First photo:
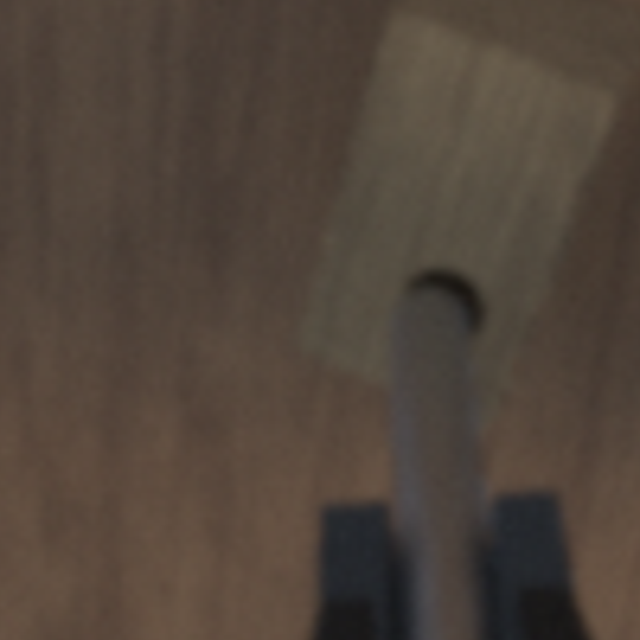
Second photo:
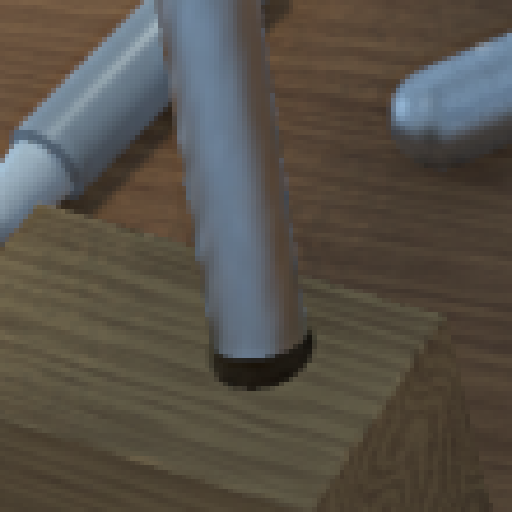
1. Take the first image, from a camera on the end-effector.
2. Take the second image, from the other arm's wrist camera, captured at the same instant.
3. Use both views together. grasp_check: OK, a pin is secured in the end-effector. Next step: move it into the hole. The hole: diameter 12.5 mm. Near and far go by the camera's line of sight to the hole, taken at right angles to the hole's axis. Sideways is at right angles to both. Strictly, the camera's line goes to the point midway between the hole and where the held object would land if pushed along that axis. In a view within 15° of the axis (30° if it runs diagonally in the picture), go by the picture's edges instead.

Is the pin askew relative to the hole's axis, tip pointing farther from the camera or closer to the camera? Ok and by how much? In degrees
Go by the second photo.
17 degrees closer
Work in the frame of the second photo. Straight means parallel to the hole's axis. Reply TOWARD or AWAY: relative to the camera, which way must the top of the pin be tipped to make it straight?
TOWARD
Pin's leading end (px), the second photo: [258, 335]
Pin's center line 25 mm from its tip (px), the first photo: [434, 414]
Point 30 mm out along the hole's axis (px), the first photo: [380, 413]
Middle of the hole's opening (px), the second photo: [261, 349]
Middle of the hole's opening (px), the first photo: [443, 306]
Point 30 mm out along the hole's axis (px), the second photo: [204, 168]
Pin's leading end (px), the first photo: [428, 322]
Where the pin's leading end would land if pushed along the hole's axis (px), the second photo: [265, 356]
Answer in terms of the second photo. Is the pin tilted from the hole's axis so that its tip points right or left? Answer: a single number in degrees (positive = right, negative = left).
-8
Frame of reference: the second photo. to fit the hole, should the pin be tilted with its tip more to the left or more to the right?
right
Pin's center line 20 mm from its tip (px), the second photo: [235, 183]
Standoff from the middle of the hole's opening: 3.8 mm
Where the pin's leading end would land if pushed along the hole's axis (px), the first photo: [435, 310]
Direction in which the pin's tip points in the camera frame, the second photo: [0.06, 0.86, 0.51]
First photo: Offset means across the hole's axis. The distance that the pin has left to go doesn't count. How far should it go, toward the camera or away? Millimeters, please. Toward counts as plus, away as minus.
+1.3 mm
